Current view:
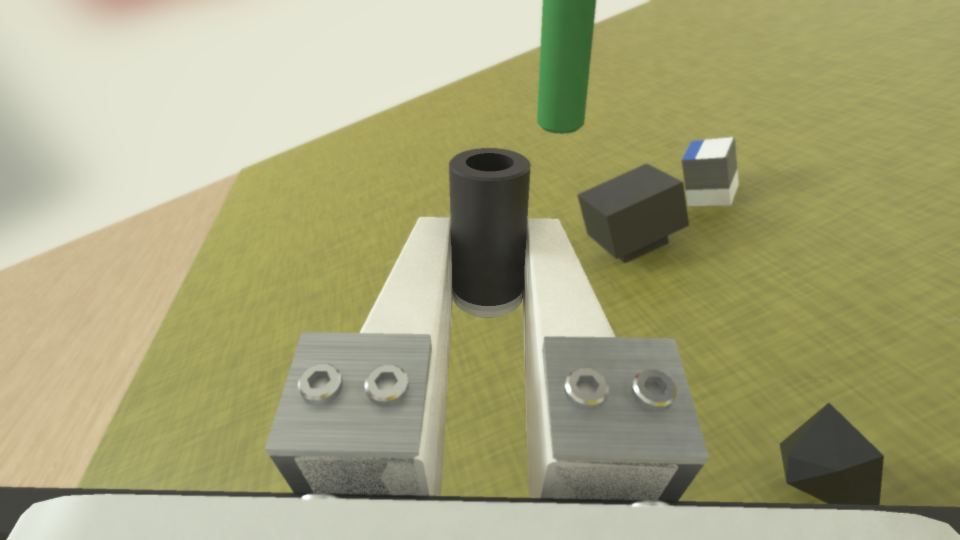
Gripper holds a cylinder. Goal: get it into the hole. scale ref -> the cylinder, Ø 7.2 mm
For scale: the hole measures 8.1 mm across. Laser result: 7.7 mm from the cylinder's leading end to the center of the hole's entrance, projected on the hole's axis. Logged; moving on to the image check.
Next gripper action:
Shift the cylinder 11 mm to the left and 4 mm further from the camera. Then push it straight in.
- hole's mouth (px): (489, 161)
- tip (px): (560, 127)
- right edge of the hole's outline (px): (513, 162)
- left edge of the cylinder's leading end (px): (541, 127)
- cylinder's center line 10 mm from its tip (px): (565, 58)
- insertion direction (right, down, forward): [0.00, 0.83, 0.55]
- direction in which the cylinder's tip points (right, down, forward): [0.01, 0.83, 0.56]
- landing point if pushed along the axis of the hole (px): (555, 174)
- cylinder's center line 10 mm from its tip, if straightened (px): (566, 58)
